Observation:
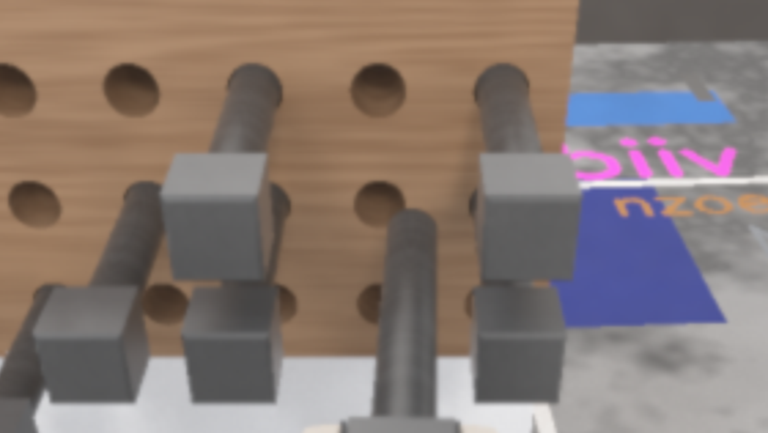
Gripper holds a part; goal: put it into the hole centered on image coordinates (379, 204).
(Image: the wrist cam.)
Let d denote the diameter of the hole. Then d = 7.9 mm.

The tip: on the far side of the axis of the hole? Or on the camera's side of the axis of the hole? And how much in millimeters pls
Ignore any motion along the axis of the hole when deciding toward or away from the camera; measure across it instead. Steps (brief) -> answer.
Tip at [412, 230], hole at [379, 204]
Gap along the axis ≈ 15.4 mm
Pushed straight in, it lands at [411, 181]
Its miss has a component of 24.1 px towards the camera
Scale that way ≈ 6.24 px/mm
Offset = 24.1 / 6.24 = 3.9 mm
So: Camera's side, 3.9 mm
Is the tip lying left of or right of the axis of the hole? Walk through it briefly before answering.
Tip at [412, 230], hole at [379, 204]
Gap along the axis ≈ 15.4 mm
Pushed straight in, it lands at [411, 181]
Its miss has a component of 31.6 px right
Scale that way ≈ 6.71 px/mm
Offset = 31.6 / 6.71 = 4.7 mm
So: Right
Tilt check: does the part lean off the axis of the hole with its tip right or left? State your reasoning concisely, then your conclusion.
Tip at [412, 230]
30 mm back along its center line: [407, 346]
If it were straight, that would be at [414, 351]
The difference has a component of 7.6 px left
At about 8.64 px/mm, that's 7.6 / 8.64 = 0.9 mm
Its tail end leans asin(0.9 / 30) = 2° that way, so its tip points right
So: Right
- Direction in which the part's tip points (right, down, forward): [0.03, -0.62, 0.78]
